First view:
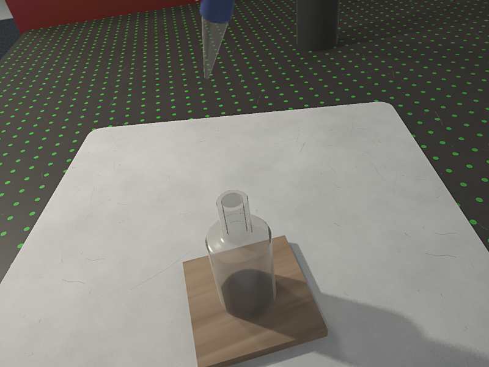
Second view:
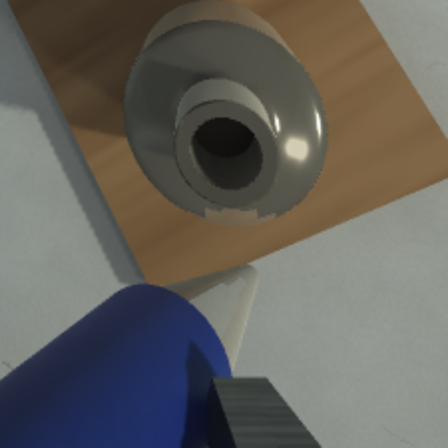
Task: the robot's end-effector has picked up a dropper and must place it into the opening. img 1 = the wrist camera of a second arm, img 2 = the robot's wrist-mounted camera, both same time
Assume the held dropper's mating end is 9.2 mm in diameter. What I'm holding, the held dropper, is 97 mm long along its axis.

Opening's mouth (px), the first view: [232, 200]
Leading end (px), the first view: [206, 77]
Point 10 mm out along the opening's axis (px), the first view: [229, 184]
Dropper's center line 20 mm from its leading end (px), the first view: [214, 24]
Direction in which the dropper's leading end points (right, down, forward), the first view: [-0.20, 0.70, 0.68]
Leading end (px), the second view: [248, 275]
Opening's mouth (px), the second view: [226, 153]
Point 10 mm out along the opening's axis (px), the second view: [227, 168]
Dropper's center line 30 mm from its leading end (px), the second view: [126, 398]
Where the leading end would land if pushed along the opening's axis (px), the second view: [228, 132]
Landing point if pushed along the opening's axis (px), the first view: [229, 204]
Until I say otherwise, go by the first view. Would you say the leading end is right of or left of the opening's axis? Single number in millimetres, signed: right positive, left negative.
-1.7
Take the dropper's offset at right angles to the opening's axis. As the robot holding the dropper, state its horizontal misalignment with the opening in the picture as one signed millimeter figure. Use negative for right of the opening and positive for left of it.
+1.7 mm
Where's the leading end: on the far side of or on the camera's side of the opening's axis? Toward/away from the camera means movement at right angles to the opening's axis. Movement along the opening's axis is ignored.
Camera's side
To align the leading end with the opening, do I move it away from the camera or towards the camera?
Away
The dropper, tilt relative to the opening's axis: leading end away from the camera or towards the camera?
Away
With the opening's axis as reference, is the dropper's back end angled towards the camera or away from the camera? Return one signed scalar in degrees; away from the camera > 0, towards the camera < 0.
-7
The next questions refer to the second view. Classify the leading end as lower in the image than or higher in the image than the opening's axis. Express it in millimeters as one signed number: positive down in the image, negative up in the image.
-3.2
